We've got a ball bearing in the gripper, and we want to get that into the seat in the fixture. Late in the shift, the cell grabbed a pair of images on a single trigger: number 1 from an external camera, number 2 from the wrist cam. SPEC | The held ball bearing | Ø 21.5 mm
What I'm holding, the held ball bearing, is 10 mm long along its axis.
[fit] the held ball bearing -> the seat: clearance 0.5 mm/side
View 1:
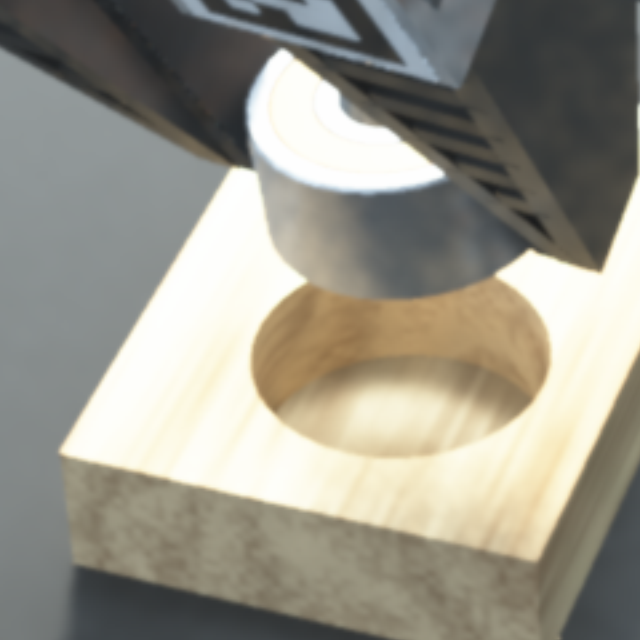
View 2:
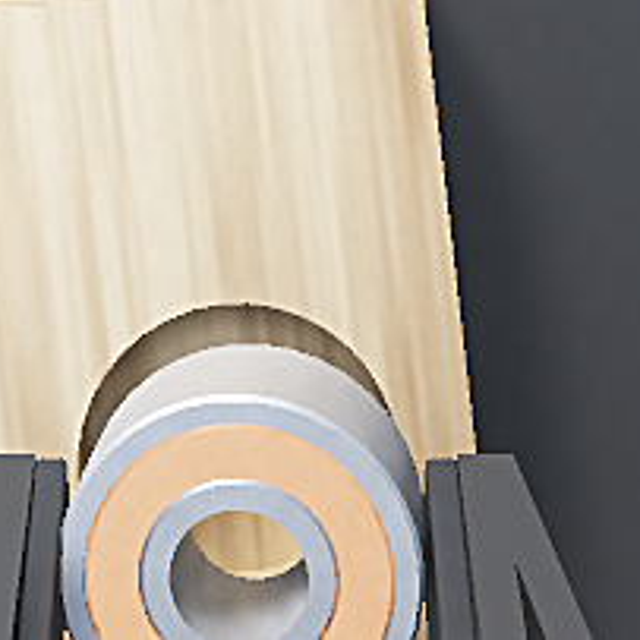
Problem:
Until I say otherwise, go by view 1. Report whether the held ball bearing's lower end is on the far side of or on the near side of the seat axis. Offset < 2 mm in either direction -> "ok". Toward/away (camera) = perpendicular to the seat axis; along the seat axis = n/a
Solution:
ok
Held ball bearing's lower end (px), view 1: [412, 203]
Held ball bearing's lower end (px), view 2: [253, 514]
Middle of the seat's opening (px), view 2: [238, 464]
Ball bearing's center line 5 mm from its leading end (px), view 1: [403, 149]
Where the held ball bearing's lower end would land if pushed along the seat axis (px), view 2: [252, 444]
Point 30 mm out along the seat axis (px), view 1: [380, 33]
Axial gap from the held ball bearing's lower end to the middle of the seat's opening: 13.8 mm
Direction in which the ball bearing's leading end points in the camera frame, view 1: [0.16, 0.80, 0.58]
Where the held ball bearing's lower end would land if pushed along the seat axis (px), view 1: [421, 346]
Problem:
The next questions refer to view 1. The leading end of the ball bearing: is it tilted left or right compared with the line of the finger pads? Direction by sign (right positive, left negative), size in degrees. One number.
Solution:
5
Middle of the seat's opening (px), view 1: [400, 354]
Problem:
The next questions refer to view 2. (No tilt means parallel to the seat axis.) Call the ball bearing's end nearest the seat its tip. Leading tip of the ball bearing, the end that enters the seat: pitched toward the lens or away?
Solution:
Toward the lens
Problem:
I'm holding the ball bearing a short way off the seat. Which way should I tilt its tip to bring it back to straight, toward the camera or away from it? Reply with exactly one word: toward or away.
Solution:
away
